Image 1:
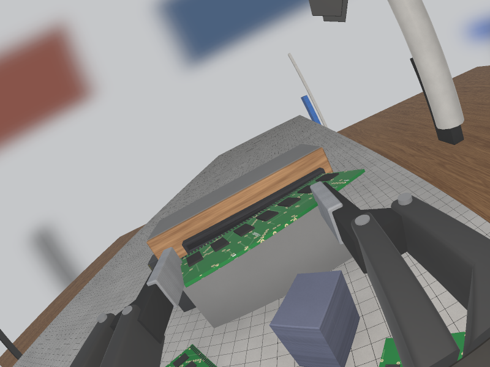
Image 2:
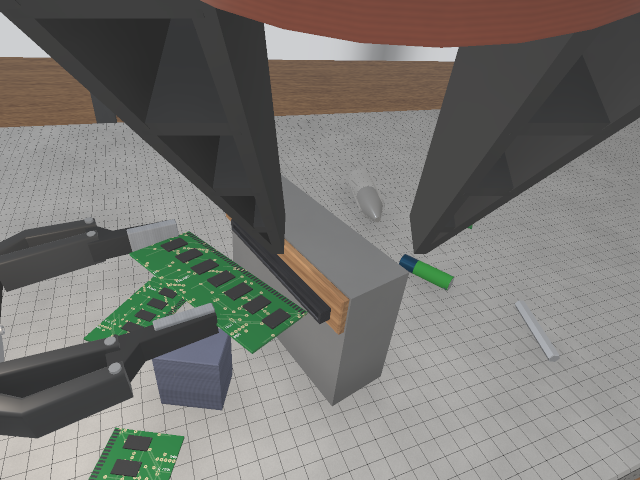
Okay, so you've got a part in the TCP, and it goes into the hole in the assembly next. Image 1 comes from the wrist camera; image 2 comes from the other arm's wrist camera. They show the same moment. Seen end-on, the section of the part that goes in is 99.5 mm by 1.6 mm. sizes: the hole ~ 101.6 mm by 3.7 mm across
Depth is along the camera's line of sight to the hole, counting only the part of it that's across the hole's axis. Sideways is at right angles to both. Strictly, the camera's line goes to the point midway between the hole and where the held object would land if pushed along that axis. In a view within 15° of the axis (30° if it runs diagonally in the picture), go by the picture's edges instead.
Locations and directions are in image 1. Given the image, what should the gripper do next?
Swing the part's back end 15 degrees left and 7 degrees farther from the camera, pivoting on its leading end. Shift the part 5.1 mm farther from the camera. Then guide it straight in.
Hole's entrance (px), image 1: (255,213)
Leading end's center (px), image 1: (256,215)
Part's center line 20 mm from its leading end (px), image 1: (269,218)
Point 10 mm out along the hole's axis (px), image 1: (257,218)
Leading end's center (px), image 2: (243,268)
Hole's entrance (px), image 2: (269,265)
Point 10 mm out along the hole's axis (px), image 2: (255,270)
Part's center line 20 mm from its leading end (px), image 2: (216,282)
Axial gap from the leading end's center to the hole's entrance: 18.5 mm
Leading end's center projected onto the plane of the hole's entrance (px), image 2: (270,259)
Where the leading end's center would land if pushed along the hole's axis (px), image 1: (252,206)
